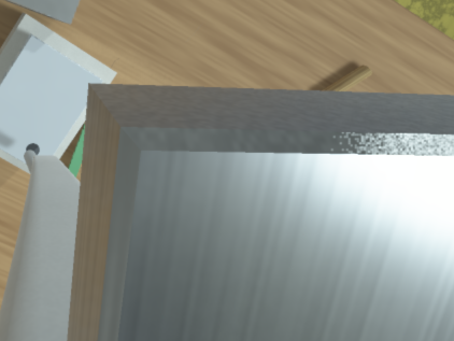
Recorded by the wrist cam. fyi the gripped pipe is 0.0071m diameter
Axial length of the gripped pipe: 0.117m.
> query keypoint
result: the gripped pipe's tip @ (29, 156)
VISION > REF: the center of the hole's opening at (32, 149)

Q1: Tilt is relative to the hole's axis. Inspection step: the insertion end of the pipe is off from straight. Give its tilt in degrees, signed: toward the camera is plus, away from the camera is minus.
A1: -13°
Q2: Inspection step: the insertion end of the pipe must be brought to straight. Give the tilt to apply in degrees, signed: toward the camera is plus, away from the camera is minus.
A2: 13°
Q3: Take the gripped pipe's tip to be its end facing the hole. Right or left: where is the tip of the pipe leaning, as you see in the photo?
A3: left
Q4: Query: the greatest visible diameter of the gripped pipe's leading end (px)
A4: 12 px
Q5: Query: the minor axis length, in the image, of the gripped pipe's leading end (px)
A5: 12 px
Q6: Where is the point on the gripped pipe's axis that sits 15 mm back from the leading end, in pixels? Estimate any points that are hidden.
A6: (31, 159)
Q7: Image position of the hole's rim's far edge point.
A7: (33, 156)
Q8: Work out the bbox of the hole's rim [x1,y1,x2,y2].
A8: [25, 143, 39, 156]
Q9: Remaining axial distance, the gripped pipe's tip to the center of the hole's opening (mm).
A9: 11 mm
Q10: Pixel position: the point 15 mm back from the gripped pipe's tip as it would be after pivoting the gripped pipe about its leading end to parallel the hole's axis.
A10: (31, 166)
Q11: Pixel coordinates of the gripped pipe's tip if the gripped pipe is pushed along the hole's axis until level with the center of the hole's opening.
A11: (28, 149)
